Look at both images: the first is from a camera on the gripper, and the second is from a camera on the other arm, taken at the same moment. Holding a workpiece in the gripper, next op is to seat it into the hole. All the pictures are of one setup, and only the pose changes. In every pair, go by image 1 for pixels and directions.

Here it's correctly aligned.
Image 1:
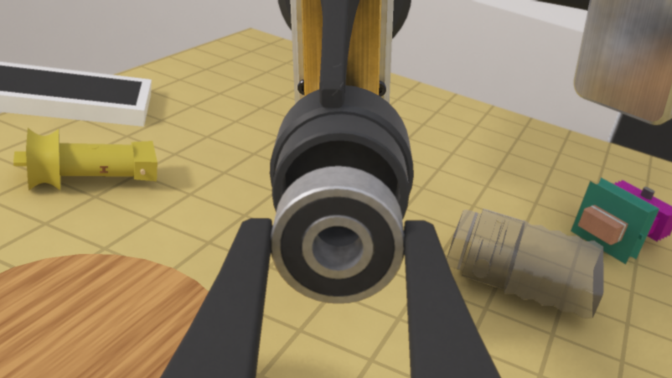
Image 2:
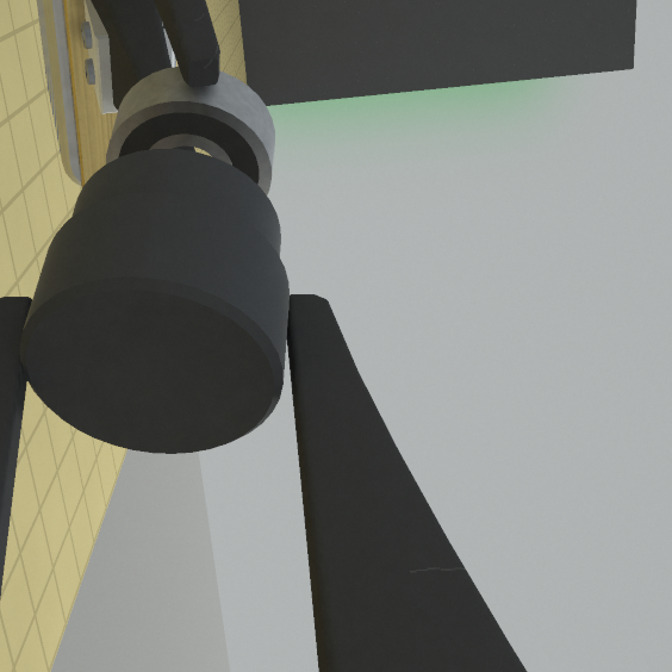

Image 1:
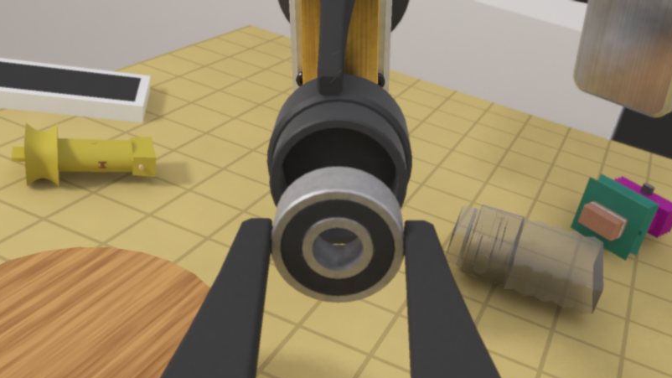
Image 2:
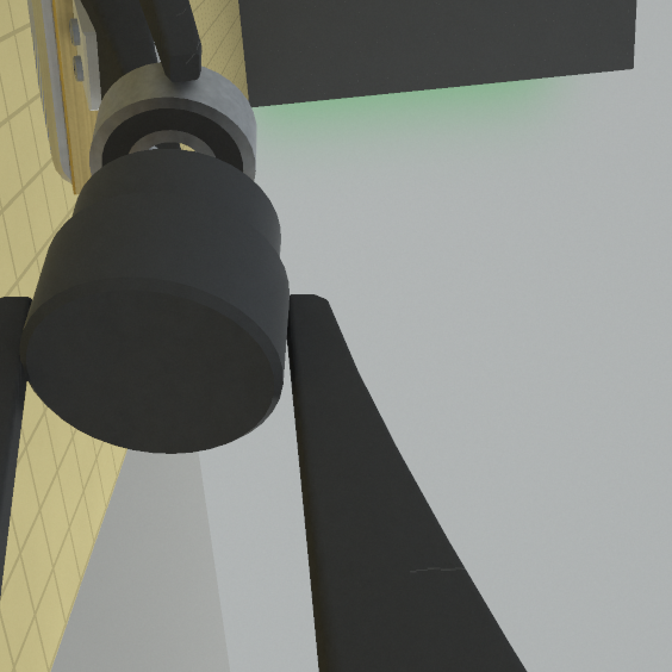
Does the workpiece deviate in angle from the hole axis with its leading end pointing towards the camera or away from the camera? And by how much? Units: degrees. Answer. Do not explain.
towards, 3.0°
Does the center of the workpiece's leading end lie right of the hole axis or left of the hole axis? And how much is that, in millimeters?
right, 1 mm
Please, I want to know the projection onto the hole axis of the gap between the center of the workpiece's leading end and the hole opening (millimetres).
12 mm

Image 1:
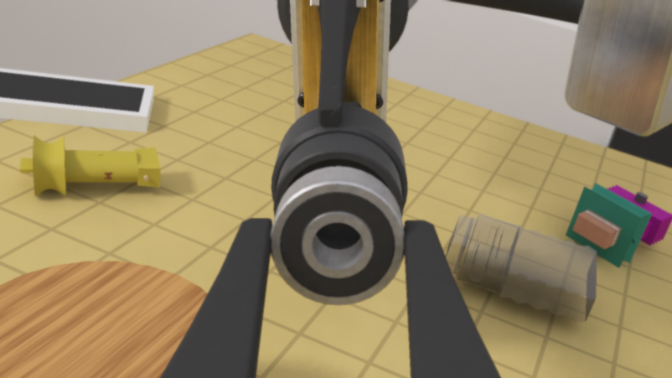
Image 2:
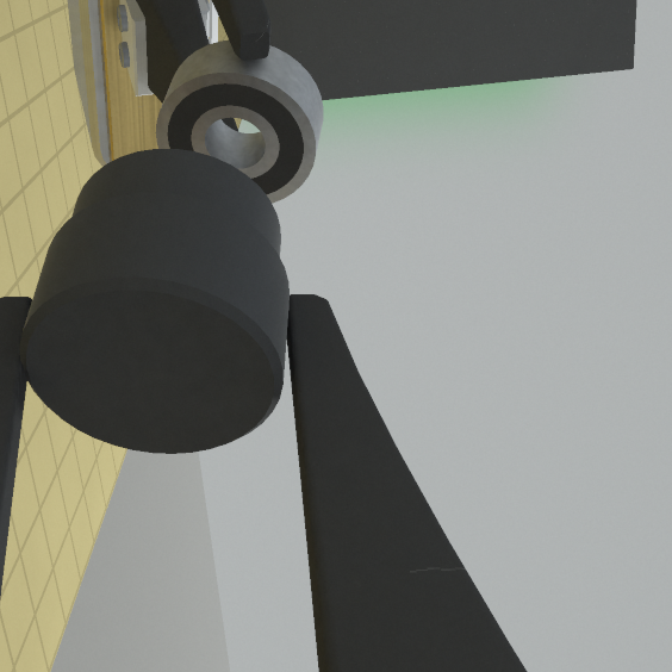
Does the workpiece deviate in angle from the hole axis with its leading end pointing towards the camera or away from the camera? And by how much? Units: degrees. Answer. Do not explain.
away, 5.7°
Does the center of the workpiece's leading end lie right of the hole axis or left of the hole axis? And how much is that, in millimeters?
0 mm
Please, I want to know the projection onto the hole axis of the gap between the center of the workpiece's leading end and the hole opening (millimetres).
18 mm
